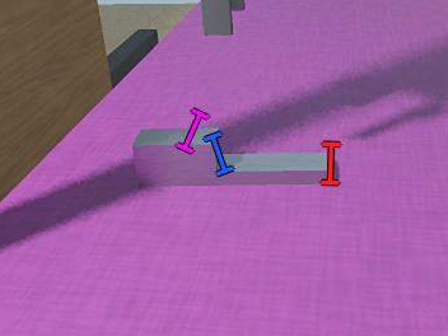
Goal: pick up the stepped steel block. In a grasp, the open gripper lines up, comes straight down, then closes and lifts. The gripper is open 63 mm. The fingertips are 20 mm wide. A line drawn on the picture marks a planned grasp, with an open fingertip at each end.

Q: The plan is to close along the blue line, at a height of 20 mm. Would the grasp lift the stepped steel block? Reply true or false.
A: true
